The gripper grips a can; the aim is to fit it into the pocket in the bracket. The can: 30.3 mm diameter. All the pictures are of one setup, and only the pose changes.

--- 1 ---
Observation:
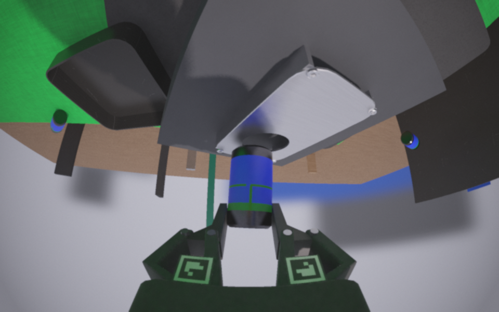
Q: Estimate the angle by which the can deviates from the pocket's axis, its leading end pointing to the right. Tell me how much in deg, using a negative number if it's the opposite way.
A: 3
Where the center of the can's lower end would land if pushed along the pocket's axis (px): (252, 146)

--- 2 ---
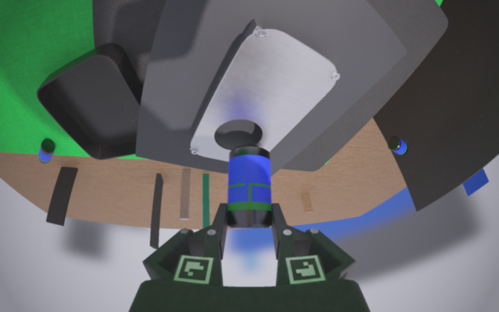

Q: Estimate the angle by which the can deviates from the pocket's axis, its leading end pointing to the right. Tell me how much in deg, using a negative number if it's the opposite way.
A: 6
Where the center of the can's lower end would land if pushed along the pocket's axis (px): (248, 145)

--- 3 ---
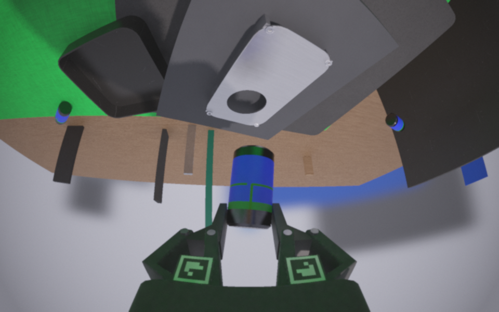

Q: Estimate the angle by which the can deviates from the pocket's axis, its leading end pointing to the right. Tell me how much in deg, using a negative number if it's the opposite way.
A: 6
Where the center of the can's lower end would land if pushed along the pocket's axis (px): (251, 100)

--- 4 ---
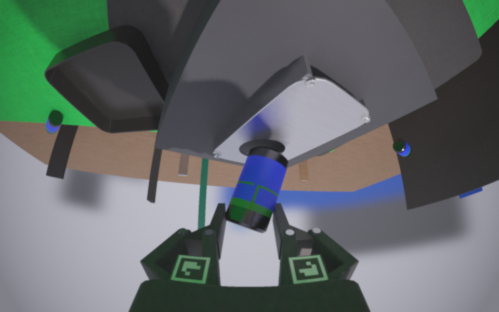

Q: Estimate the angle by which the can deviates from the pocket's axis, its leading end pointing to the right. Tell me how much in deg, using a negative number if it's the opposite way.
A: 20
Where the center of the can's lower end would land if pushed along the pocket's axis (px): (269, 149)

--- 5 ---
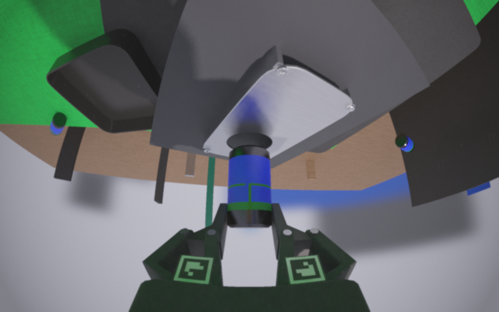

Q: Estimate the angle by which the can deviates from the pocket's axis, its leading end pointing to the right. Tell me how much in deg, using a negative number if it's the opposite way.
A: 0
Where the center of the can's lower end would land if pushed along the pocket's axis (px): (249, 143)

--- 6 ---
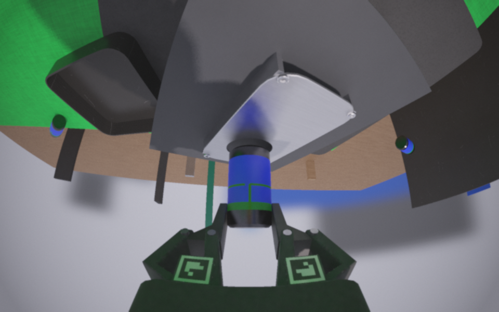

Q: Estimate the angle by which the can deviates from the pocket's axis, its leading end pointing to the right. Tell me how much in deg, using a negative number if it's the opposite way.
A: 0
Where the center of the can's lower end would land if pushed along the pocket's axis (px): (249, 148)

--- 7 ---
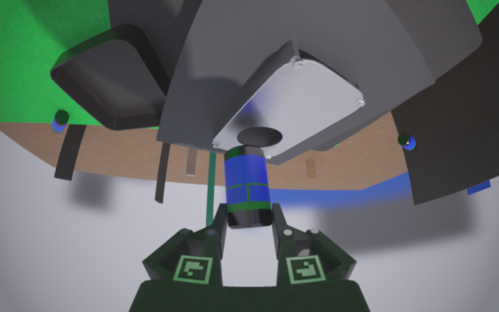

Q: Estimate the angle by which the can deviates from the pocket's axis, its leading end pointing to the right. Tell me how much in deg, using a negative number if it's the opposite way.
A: -5
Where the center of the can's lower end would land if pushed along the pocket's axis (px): (244, 139)

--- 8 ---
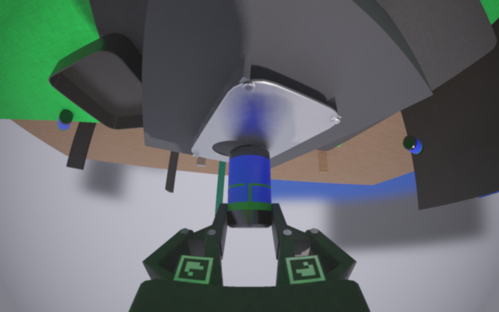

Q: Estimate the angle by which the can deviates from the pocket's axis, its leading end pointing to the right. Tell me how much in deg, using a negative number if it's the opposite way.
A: -3
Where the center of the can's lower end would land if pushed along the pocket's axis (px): (249, 150)
